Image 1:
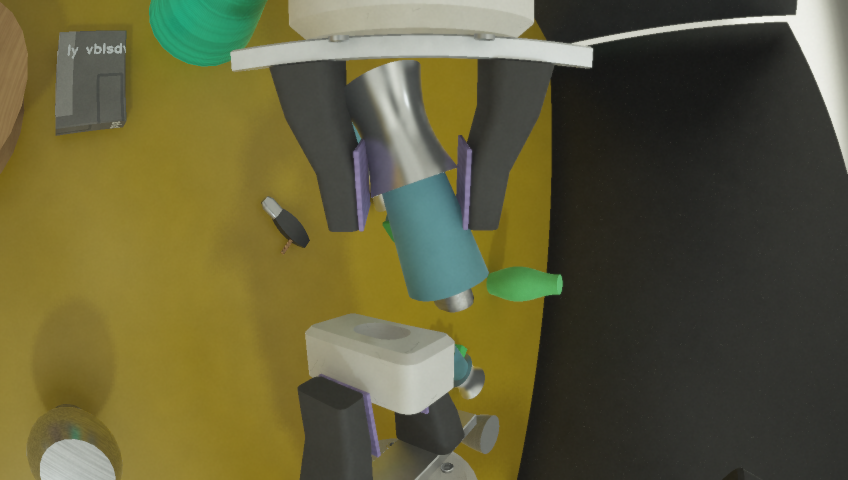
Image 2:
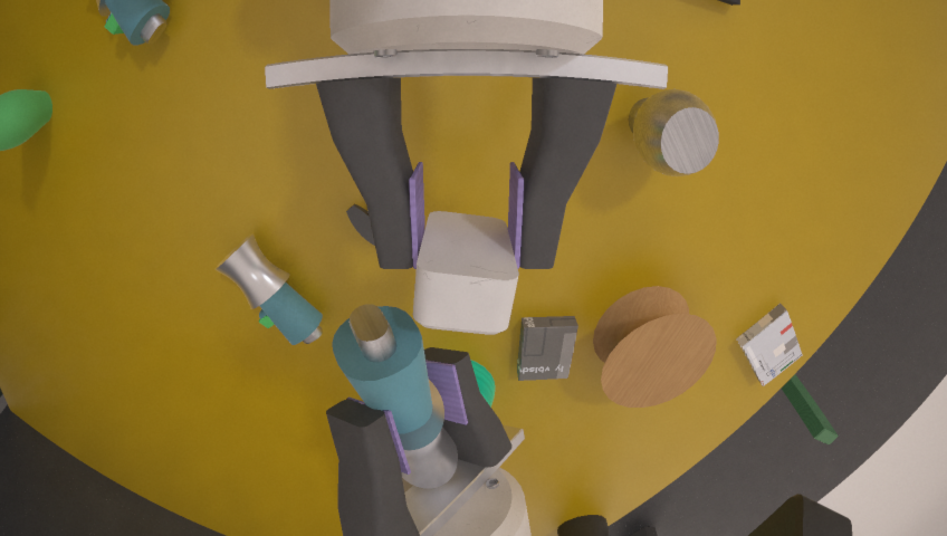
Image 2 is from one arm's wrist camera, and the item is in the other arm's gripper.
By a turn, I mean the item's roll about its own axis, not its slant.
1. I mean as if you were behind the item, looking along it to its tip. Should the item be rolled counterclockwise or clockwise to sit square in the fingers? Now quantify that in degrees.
clockwise, 26 deg
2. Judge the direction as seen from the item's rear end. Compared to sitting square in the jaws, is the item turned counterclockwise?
yes
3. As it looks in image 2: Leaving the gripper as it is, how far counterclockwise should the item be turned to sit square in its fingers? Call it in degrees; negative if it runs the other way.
26
